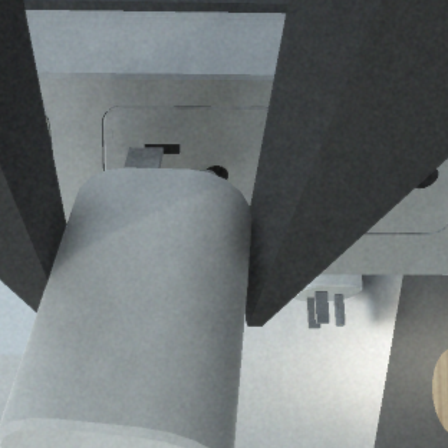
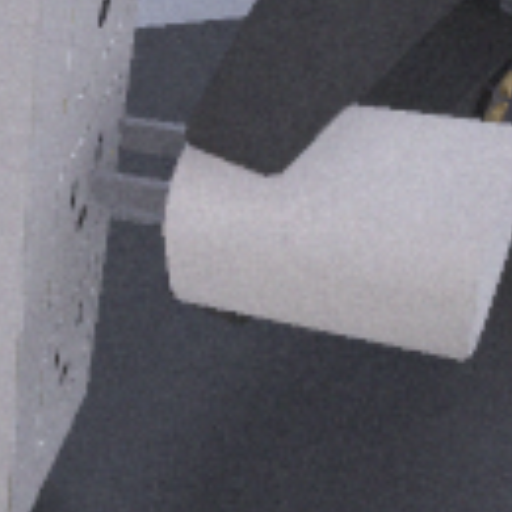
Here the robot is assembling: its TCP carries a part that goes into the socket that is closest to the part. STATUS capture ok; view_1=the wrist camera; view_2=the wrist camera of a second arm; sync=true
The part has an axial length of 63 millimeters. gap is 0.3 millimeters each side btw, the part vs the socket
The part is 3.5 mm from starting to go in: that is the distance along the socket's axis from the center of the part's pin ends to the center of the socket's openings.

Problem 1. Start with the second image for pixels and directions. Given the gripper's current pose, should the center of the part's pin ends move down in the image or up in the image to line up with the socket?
down
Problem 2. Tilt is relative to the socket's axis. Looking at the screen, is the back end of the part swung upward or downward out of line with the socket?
upward
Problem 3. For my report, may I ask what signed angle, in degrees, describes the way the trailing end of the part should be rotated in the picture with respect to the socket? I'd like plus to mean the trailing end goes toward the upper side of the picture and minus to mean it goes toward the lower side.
-5°
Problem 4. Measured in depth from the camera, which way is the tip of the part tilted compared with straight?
Away from the camera
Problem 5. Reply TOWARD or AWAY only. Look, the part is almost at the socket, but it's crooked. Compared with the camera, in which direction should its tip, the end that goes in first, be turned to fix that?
TOWARD
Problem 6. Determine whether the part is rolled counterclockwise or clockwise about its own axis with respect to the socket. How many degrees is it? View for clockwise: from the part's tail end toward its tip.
7 degrees counterclockwise
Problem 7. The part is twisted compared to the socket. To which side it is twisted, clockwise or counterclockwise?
Counterclockwise
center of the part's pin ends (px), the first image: [175, 177]
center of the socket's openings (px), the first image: [186, 176]
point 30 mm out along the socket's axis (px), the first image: [197, 284]
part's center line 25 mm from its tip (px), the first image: [156, 273]
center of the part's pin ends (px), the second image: [109, 180]
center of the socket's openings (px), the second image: [84, 194]
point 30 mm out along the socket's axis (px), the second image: [254, 241]
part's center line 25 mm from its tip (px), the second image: [252, 204]
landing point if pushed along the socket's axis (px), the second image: [90, 174]
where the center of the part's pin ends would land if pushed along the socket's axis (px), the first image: [174, 166]
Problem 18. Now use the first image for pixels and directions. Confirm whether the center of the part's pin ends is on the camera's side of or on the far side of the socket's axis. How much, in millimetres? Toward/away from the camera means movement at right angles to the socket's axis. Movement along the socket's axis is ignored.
3 mm to the camera's side
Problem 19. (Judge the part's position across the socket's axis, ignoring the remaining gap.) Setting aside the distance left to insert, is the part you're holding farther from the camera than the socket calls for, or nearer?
Nearer
